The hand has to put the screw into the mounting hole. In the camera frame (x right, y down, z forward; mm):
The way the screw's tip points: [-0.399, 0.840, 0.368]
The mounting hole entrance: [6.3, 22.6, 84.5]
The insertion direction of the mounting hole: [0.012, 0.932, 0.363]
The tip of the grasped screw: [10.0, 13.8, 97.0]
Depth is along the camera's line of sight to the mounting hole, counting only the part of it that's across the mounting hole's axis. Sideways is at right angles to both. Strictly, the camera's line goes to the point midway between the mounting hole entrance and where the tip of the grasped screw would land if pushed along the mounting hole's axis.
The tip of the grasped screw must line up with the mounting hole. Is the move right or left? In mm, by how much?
2 mm left
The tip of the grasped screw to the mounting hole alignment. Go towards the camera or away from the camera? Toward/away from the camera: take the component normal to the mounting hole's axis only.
Towards
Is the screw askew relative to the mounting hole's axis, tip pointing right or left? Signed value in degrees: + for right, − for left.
-24
